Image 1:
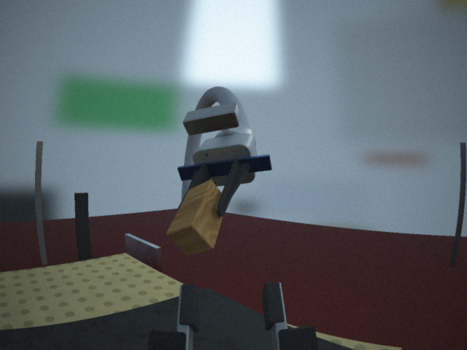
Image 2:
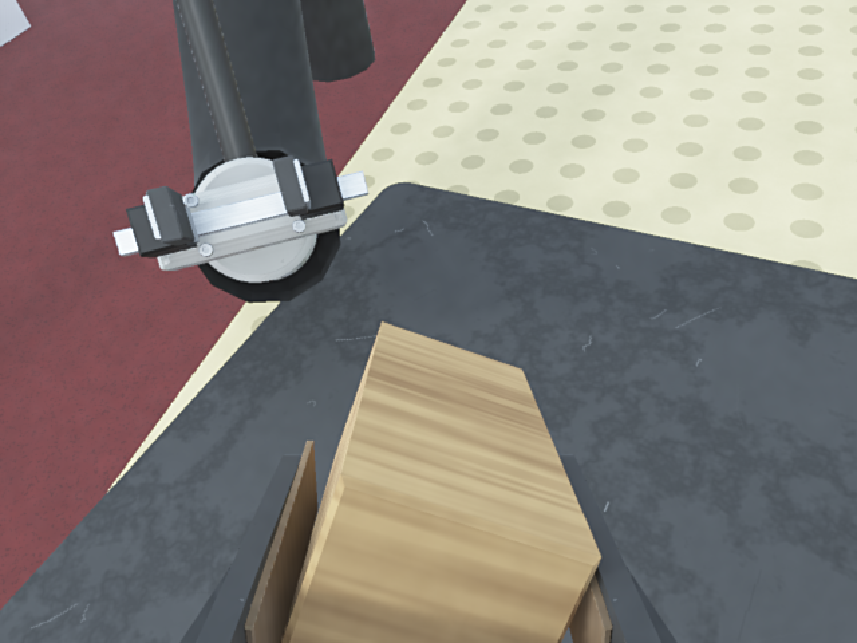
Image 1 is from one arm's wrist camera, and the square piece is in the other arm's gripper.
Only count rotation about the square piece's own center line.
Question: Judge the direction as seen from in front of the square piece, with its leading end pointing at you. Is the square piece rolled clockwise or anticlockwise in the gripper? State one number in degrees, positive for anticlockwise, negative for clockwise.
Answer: 19
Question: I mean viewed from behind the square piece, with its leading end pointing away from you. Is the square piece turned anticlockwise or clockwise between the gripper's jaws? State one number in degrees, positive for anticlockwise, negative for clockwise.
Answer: -19
